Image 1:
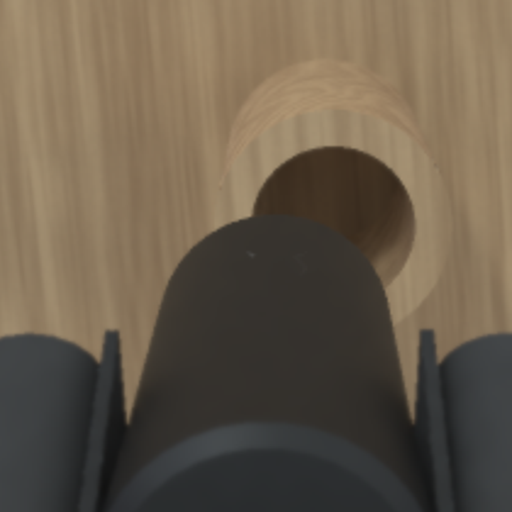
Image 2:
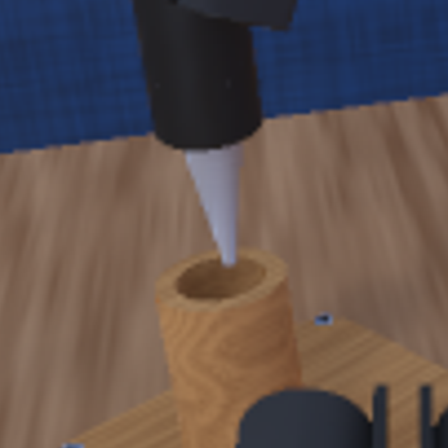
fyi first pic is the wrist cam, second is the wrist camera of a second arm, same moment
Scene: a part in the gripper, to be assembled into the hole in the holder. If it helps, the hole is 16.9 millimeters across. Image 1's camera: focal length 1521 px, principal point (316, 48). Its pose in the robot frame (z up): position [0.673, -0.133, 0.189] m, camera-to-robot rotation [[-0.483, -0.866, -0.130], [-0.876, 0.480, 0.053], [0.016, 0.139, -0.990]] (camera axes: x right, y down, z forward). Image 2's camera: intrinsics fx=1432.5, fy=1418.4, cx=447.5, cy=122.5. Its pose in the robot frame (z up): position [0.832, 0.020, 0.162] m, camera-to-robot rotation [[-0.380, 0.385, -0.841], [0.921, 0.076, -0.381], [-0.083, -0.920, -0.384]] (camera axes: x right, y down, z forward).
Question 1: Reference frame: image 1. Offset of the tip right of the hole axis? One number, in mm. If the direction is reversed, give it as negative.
-5.6
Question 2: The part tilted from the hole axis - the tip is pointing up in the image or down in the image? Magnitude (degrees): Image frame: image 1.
0 degrees
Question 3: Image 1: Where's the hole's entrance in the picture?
(333, 227)
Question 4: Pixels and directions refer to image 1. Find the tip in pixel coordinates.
(278, 237)
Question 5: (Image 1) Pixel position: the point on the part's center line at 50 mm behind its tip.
(270, 440)
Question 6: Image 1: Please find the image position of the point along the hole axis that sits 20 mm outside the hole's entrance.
(339, 284)
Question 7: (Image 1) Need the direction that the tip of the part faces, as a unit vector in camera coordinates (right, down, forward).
[-0.02, -0.15, 0.99]
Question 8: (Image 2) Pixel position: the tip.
(230, 262)
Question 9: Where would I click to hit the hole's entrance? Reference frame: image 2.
(220, 278)
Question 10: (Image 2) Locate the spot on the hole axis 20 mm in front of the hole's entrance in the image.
(204, 181)
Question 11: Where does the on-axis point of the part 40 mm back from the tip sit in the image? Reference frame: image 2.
(198, 56)
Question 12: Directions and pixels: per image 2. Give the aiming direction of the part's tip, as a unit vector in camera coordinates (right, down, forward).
[0.08, 0.92, 0.38]
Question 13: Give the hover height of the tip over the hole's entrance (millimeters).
5.5 mm
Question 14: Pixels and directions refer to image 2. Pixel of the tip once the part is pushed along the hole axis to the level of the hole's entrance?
(234, 289)
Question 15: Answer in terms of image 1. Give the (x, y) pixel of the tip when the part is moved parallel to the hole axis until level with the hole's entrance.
(278, 224)
